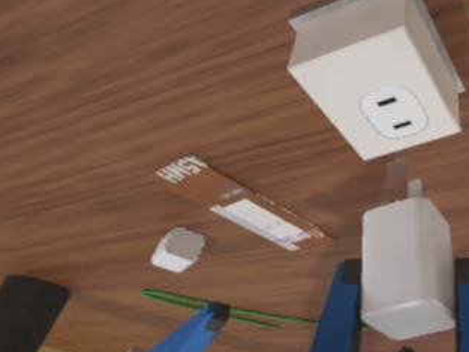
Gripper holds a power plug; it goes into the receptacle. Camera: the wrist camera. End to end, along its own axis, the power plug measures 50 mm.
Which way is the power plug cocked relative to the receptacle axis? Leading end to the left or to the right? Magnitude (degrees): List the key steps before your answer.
Leading end at (405, 171)
50 mm back along its center line: (412, 322)
If it were straight, that would be at (403, 321)
The difference has a component of 9.6 px to the right
At about 3.85 px/mm, that's 9.6 / 3.85 = 2.5 mm
Its rear end leans asin(2.5 / 50) = 3° that way, so its leading end points to the left
So: Left, 3°
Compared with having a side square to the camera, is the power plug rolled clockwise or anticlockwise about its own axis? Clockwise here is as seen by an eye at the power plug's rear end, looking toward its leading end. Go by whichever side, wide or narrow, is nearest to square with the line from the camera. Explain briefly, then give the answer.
Across its leading end, its midline runs from (396, 174) to (413, 168)
Square to the camera, that would run from (395, 171) to (414, 170)
So it's rolled about 23° anticlockwise
So: Anticlockwise
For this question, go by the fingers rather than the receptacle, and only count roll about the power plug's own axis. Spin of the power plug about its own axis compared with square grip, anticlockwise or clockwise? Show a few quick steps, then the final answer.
Across its leading end, its midline runs from (396, 174) to (413, 168)
Square in the fingers, that would run from (395, 172) to (414, 170)
So it's rolled about 21° anticlockwise
So: Anticlockwise
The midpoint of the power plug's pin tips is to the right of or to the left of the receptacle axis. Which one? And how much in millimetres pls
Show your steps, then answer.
Leading end at (405, 171), receptacle at (394, 113)
Gap along the axis ≈ 25.3 mm
Pushed straight in, it lands at (405, 117)
Its miss has a component of 10.9 px to the right
Scale that way ≈ 2.76 px/mm
Offset = 10.9 / 2.76 = 3.9 mm
So: Right, 3.9 mm
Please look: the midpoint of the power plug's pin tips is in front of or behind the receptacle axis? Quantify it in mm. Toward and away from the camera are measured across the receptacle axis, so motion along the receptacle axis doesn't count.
Behind, 1.6 mm
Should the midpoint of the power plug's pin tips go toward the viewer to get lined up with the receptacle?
Yes
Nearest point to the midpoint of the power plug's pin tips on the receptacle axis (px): (392, 168)
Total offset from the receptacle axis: 4.3 mm
